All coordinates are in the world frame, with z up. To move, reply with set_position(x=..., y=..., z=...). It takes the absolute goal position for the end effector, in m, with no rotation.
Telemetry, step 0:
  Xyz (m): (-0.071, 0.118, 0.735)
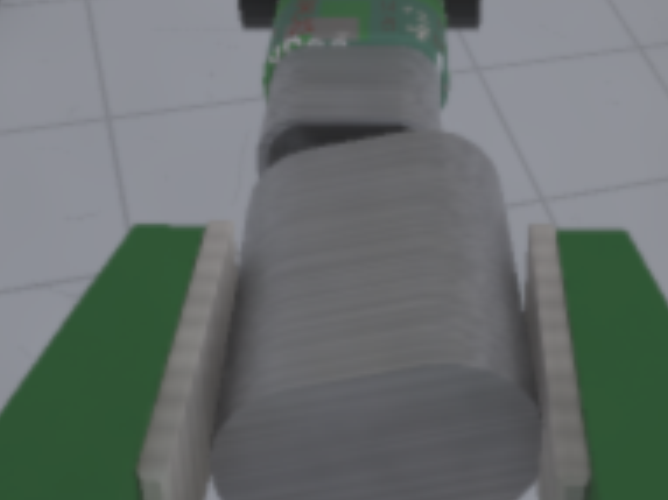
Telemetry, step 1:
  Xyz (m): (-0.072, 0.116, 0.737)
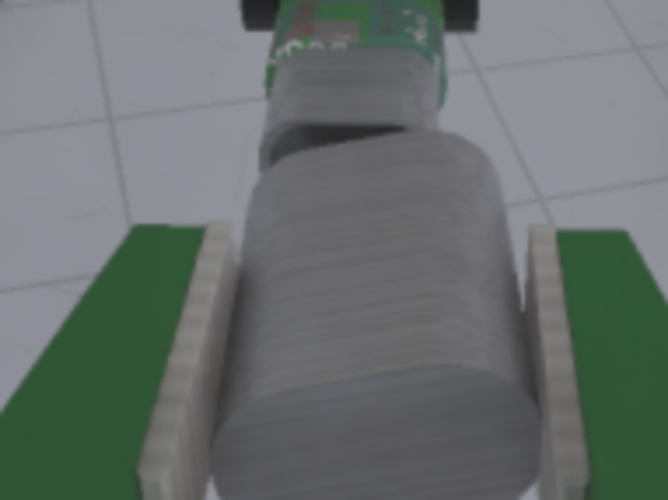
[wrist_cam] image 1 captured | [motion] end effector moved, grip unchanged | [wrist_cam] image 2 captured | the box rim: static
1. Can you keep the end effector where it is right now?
set_position(x=-0.072, y=0.116, z=0.737)
